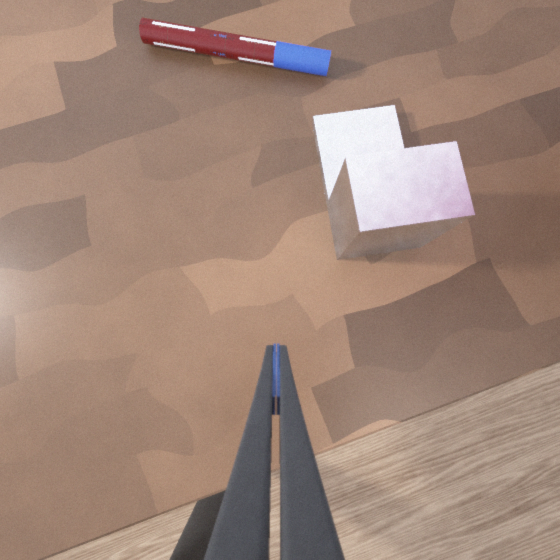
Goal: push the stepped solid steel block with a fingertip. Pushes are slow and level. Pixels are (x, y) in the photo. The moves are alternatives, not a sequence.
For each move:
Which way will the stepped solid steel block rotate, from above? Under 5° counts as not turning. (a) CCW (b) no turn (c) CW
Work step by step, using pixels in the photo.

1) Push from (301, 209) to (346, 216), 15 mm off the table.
Center of mass: (382, 198)
Looking along the push, its line passes 11 mm right of the center of mass.
Pushing on the right turns it counterclockwise.
Answer: a

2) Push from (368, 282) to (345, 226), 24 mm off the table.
Center of mass: (382, 198)
Looking along the push, its line passes 28 mm left of the center of mass.
Pushing on the left turns it clockwise.
Answer: c
